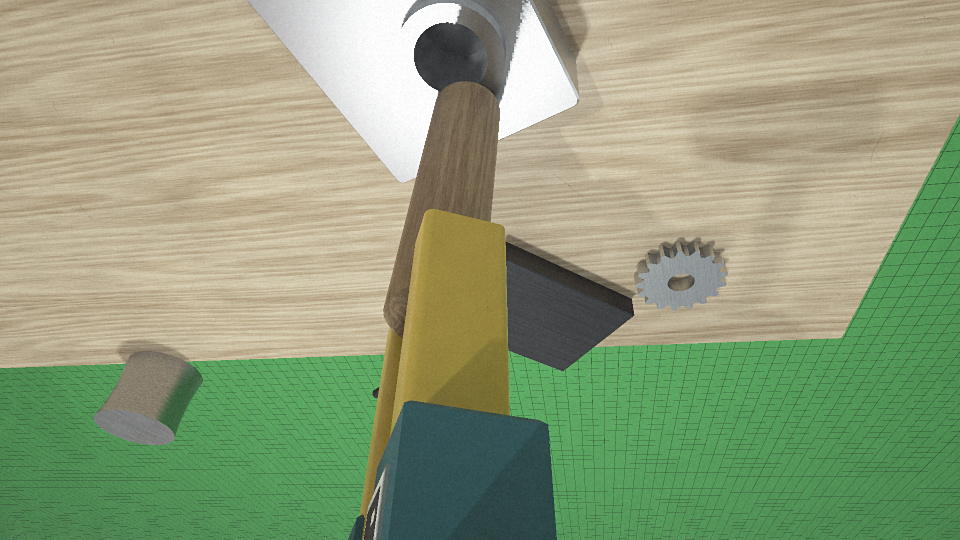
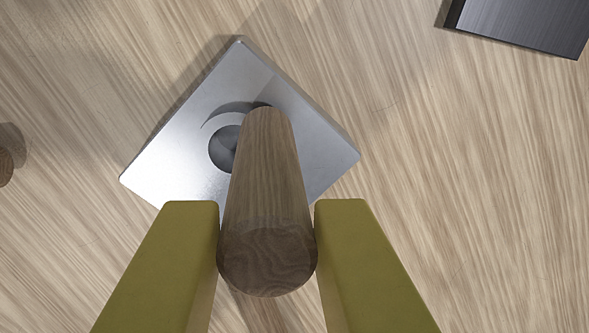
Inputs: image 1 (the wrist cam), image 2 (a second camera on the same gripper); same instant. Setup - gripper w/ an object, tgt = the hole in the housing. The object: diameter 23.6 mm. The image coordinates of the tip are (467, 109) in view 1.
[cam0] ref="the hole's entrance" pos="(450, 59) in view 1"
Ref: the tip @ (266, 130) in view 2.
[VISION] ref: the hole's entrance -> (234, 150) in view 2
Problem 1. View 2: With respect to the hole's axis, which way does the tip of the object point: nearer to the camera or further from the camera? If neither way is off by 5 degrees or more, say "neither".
neither

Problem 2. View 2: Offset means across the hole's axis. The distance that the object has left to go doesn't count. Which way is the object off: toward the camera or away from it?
Toward the camera, 12.1 mm.

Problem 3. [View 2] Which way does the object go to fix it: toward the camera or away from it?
Away from the camera, 12.1 mm.
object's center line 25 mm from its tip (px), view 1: (460, 149)
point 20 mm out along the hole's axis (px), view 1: (443, 89)
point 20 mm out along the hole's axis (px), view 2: (231, 167)
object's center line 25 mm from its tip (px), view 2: (266, 149)
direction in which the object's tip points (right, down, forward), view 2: [-0.07, -0.40, 0.91]
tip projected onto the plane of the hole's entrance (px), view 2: (266, 129)
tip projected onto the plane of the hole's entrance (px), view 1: (468, 106)
